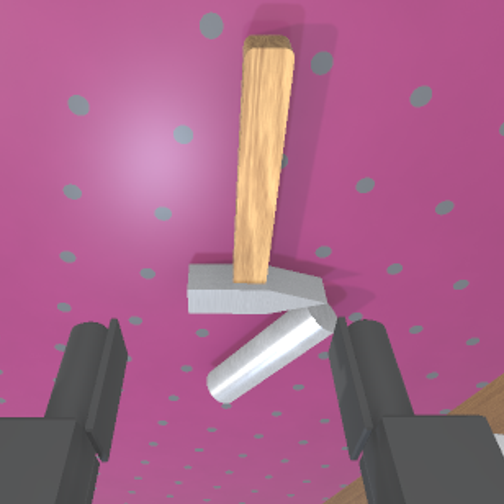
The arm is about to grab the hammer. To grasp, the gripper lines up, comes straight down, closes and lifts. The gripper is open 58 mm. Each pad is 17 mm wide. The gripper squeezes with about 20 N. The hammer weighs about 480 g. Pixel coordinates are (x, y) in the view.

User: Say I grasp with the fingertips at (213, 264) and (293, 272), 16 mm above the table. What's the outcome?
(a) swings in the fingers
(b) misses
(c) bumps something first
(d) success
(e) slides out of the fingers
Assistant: d
